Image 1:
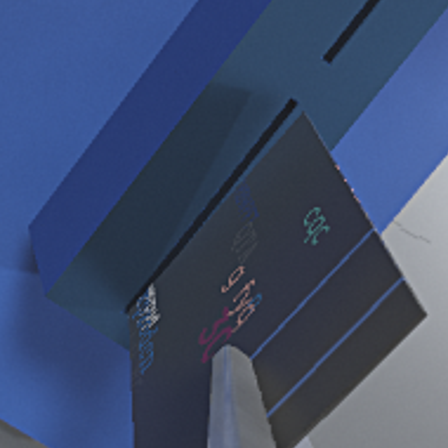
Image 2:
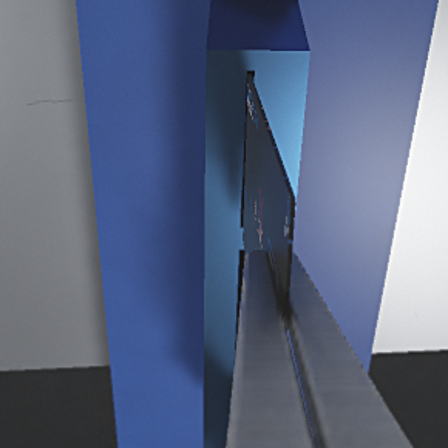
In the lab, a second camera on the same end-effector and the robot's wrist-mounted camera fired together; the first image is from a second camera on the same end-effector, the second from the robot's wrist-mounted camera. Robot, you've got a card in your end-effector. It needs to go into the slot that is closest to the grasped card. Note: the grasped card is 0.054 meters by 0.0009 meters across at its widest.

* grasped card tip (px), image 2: (246, 161)
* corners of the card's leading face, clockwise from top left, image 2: (247, 79), (251, 78), (245, 235), (242, 235)
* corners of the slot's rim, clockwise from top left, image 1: (289, 101), (296, 106), (131, 314), (125, 310)
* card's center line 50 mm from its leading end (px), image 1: (242, 332)
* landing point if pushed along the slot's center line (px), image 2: (246, 154)
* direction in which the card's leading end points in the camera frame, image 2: [0.00, -0.42, 0.91]
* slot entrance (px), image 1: (208, 210)
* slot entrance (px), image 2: (246, 154)
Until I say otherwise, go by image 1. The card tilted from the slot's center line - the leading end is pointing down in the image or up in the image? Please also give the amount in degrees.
up, 4 deg
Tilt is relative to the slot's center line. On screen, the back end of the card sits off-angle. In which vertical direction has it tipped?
Down
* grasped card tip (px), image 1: (213, 216)
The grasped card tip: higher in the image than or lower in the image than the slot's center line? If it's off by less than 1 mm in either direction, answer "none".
none
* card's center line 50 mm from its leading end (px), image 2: (264, 238)
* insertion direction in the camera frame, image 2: [0.06, -0.55, 0.83]
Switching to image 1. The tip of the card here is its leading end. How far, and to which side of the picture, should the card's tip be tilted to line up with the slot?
8° to the left
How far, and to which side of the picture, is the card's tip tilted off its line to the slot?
8° to the right
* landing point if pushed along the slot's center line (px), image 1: (209, 210)
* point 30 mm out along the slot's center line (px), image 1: (247, 259)
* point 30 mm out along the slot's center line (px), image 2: (248, 208)
